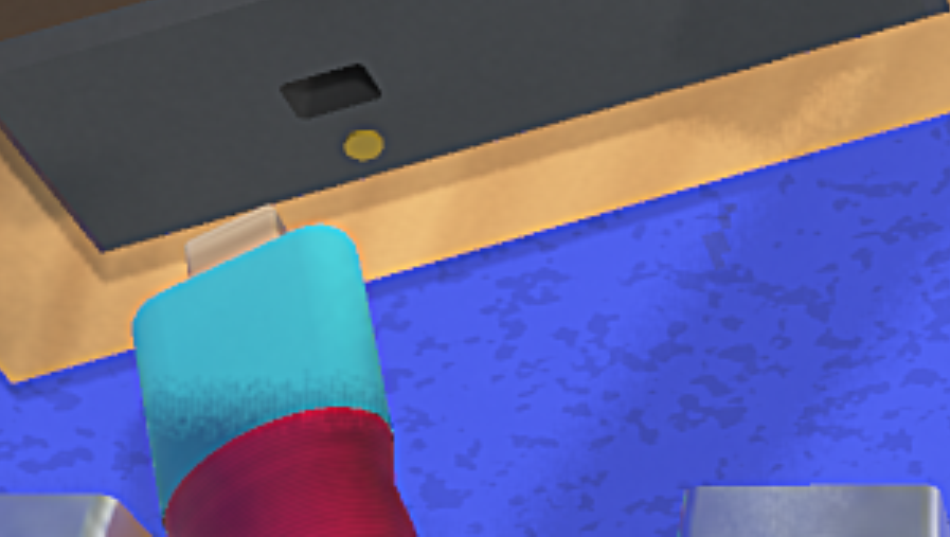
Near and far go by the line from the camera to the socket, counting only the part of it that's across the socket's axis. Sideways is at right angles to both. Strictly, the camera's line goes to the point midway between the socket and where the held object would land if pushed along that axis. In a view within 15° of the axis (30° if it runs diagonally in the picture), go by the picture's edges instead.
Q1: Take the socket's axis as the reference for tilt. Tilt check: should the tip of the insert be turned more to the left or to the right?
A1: right
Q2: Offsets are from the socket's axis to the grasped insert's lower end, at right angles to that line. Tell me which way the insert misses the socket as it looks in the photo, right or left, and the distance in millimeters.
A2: Left, 3.1 millimeters
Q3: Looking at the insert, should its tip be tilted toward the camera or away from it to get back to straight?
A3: toward
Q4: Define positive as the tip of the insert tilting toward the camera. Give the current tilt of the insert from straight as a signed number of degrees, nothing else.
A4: -15
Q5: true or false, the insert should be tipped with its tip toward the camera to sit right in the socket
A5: true
